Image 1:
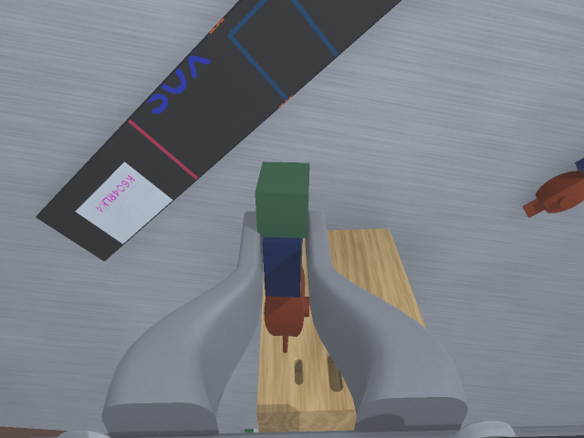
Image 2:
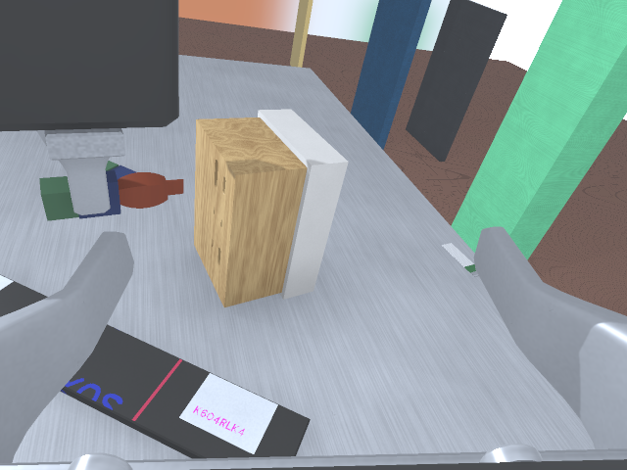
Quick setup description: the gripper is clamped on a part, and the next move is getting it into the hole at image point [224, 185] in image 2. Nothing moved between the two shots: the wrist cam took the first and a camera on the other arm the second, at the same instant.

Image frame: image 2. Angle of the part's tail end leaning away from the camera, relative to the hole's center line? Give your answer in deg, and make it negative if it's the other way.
+1

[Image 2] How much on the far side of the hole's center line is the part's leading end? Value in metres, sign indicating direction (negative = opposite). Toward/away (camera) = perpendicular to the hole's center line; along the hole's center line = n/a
-0.0048

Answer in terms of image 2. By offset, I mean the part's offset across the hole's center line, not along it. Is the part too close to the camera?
Yes.

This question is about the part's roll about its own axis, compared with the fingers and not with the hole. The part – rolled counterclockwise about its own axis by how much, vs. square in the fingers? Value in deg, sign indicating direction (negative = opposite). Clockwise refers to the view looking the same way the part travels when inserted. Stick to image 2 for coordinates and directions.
-4
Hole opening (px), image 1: (298, 370)
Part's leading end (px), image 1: (285, 341)
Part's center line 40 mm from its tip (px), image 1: (284, 210)
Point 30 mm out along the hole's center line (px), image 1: (296, 296)
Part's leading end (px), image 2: (183, 186)
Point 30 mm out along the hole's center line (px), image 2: (151, 194)
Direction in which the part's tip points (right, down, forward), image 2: [0.87, -0.15, 0.48]
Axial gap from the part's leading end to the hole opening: 0.0183 m
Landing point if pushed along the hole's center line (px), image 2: (227, 181)
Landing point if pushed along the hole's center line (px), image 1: (287, 383)
